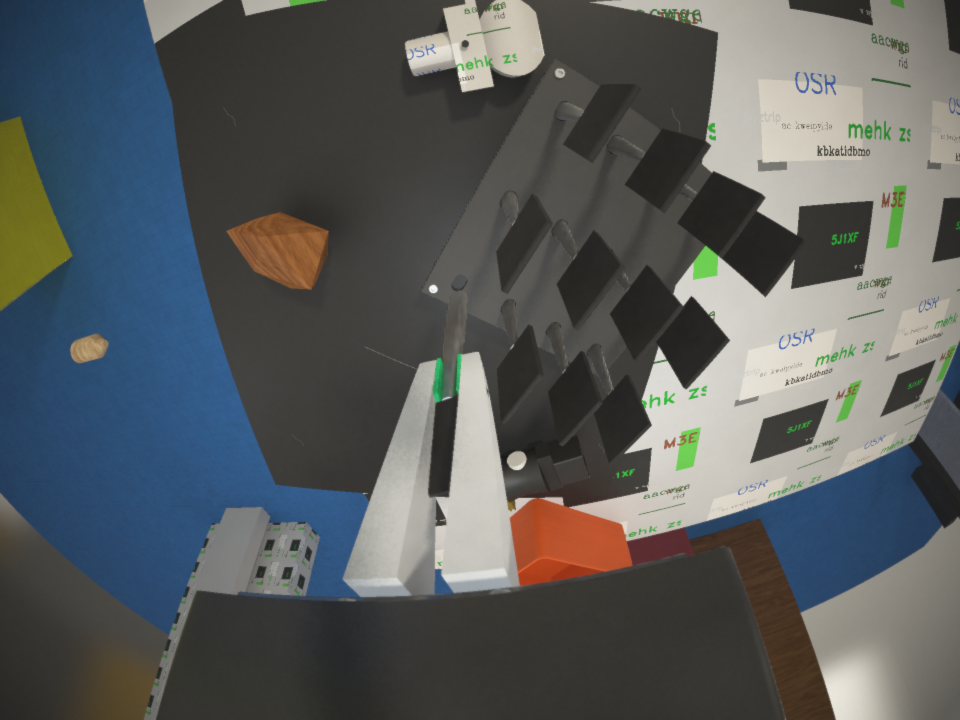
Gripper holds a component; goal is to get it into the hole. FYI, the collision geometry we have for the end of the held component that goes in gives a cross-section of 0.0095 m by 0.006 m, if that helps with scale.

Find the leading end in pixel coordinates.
x=458, y=294

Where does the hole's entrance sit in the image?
x=459, y=283

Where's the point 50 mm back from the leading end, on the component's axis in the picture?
x=452, y=354

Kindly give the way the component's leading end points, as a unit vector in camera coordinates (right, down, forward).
[0.02, -0.59, 0.80]

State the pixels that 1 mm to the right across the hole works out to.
1.8

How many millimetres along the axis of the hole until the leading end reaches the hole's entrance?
26.1 mm

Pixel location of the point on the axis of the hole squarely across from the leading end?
x=457, y=305

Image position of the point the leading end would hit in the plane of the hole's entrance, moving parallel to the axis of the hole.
x=460, y=273

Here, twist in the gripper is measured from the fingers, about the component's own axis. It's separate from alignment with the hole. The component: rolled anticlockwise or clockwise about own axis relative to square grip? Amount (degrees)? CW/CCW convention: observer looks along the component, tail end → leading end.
Anticlockwise, 12 degrees

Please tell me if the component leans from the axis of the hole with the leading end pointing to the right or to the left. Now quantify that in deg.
Right, 1 degree

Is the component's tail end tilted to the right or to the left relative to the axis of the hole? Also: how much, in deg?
Left, 1 degree

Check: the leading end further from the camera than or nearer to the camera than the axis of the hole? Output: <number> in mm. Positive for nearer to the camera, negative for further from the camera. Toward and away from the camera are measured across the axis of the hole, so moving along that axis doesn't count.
6.2

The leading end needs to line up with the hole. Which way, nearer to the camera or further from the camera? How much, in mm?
Further, 6.2 mm

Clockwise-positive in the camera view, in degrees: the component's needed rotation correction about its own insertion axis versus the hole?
-36°

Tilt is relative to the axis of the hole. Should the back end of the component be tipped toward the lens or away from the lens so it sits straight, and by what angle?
Toward the lens, 2°

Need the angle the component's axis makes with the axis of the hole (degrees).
2 degrees
